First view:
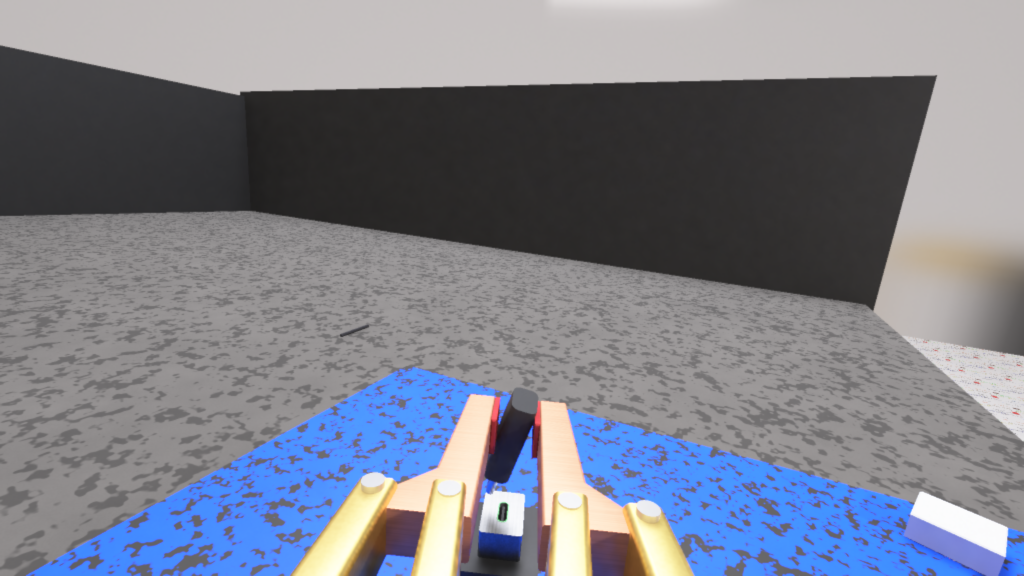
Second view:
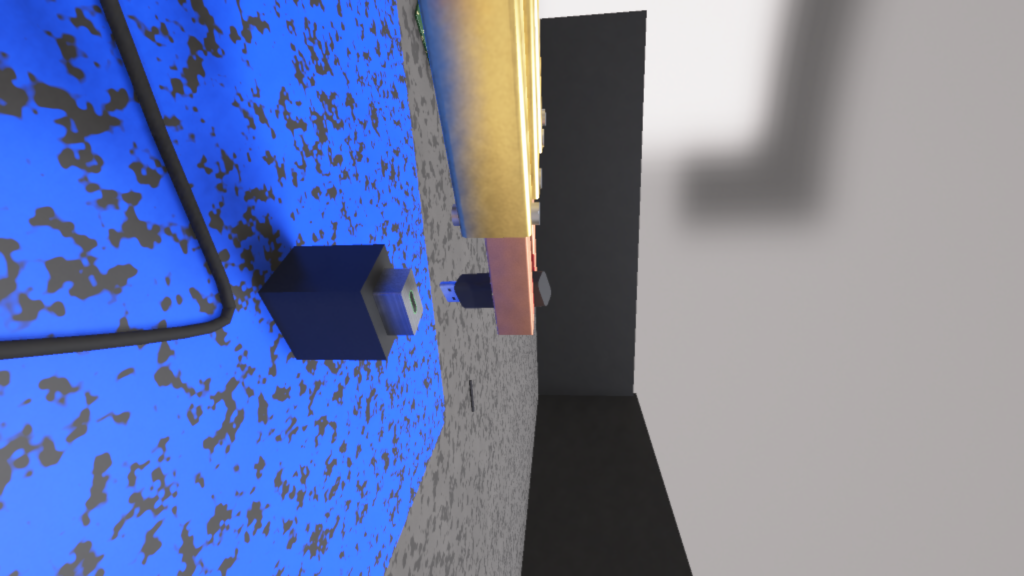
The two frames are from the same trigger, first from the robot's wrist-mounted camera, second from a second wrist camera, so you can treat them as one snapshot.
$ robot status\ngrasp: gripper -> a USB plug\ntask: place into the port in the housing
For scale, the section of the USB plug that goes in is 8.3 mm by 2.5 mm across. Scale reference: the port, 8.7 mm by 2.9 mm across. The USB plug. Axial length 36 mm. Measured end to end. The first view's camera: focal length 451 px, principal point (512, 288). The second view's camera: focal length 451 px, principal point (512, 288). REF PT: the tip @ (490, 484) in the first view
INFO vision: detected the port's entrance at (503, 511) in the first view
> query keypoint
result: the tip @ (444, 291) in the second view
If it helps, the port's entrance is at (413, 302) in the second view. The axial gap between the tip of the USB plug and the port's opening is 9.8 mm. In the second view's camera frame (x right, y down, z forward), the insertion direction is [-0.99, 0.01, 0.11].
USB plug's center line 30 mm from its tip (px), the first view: (519, 415)
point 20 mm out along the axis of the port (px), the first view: (507, 456)
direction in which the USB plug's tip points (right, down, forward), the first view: [-0.29, 0.85, 0.44]
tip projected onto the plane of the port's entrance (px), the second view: (416, 292)
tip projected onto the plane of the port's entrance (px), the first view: (488, 510)
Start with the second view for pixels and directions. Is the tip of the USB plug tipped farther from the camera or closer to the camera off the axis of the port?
farther
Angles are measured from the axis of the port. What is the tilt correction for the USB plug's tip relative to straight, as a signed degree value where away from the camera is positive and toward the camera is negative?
-19°
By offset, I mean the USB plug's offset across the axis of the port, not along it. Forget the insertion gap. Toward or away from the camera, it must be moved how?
Toward the camera
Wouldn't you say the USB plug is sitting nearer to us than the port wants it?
No
